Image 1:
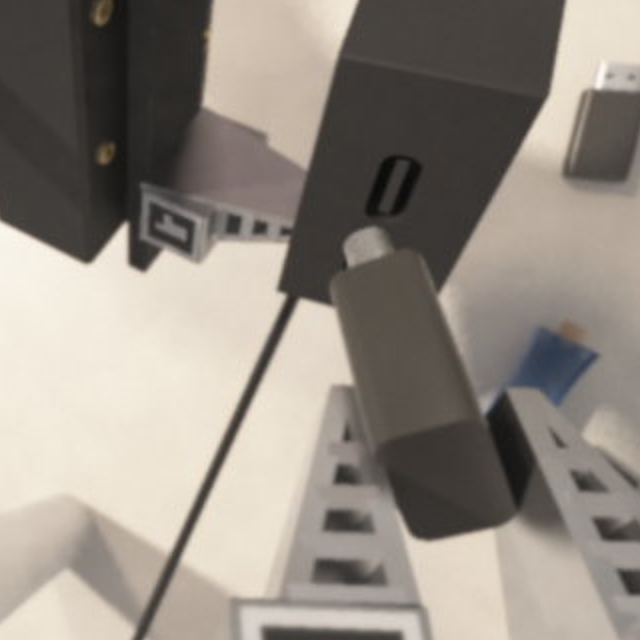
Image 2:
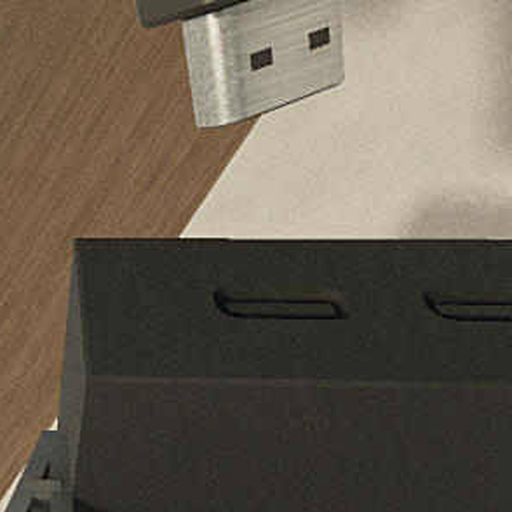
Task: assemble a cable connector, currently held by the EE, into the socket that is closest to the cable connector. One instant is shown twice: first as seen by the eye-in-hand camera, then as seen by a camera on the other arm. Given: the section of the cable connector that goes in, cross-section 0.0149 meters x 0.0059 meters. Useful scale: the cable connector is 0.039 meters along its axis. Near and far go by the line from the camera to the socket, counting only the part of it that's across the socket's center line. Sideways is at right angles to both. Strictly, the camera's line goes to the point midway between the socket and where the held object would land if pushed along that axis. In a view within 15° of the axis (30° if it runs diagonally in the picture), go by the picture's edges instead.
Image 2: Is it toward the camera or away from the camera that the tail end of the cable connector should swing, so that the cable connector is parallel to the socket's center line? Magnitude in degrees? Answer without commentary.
12° toward
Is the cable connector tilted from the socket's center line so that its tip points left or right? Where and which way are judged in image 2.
Right
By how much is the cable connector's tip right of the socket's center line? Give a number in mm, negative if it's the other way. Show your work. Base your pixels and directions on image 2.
Tip at [270, 105], socket at [282, 302]
Gap along the axis ≈ 22.5 mm
Pushed straight in, it lands at [217, 300]
Its miss has a component of 62.4 px left
Scale that way ≈ 9.13 px/mm
Offset = 62.4 / 9.13 = 6.8 mm
Final answer: -6.8
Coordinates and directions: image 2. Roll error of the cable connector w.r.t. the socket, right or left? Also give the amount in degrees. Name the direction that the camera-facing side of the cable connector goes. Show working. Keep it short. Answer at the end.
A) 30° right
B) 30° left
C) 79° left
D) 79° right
Across its tip, its midline runs from [207, 129] to [330, 82]
Matched to the socket, that would run from [189, 128] to [356, 80]
So it's rolled about 30° right
Final answer: A
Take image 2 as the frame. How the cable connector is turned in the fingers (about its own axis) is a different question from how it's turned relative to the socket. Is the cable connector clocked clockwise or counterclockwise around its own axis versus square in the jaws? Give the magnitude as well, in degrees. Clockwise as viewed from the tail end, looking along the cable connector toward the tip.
28° counterclockwise
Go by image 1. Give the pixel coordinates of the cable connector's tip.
[376, 268]
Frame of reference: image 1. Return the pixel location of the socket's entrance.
[392, 190]
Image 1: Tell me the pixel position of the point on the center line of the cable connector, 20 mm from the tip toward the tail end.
[407, 365]
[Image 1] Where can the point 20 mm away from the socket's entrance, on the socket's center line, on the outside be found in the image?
[365, 284]
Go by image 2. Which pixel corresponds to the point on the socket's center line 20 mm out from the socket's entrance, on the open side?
[341, 132]
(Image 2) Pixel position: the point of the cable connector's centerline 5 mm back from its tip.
[264, 48]
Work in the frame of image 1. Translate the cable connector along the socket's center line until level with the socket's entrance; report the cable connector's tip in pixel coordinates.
[407, 158]
